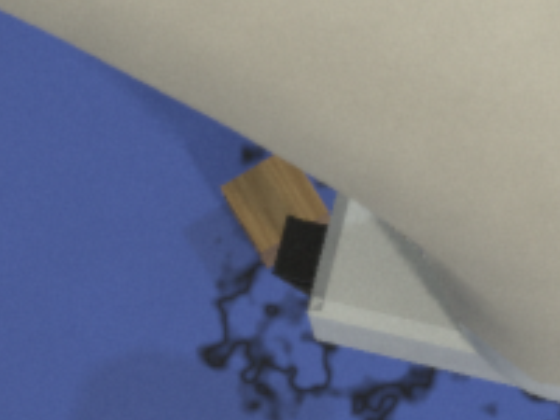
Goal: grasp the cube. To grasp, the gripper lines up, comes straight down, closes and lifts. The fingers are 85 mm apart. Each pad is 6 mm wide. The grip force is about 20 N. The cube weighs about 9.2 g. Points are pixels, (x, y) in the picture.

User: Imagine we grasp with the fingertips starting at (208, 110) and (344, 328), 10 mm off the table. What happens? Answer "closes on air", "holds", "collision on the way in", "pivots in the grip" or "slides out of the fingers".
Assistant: holds
